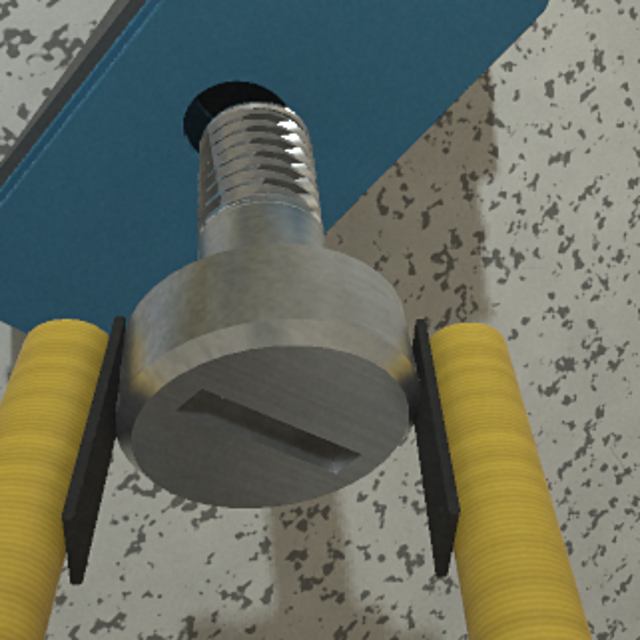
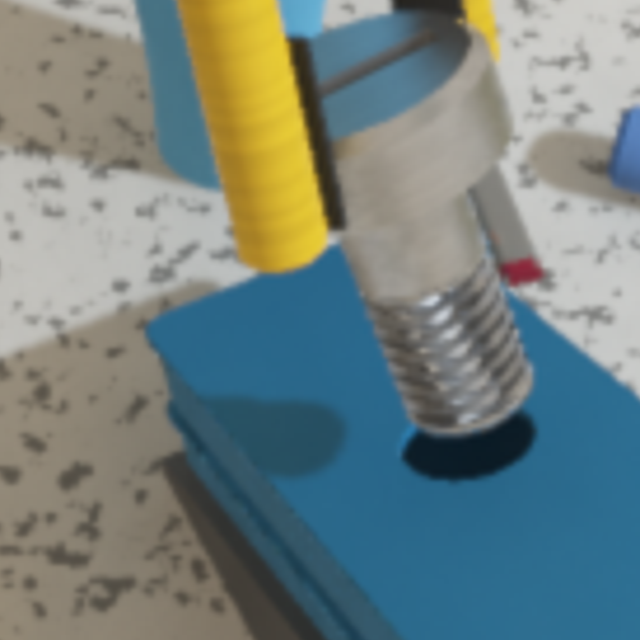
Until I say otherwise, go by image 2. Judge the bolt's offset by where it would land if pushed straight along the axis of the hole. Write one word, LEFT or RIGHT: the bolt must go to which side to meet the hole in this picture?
LEFT
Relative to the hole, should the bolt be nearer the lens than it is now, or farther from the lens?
Farther
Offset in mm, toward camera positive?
5.4 mm
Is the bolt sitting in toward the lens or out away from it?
in
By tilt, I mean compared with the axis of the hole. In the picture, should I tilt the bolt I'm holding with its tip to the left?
Yes
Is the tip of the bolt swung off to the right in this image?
Yes.
